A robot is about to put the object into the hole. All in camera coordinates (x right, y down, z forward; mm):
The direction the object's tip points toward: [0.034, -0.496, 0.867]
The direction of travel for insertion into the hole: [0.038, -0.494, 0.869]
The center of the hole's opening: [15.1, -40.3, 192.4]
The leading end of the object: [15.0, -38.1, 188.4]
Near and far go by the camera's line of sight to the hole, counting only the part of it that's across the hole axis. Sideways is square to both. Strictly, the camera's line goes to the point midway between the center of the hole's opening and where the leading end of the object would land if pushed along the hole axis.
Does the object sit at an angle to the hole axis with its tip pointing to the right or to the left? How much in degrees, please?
0 deg
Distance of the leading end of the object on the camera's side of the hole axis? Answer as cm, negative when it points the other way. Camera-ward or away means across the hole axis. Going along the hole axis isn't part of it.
0.00
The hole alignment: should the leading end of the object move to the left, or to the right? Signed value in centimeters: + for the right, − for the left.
-0.01
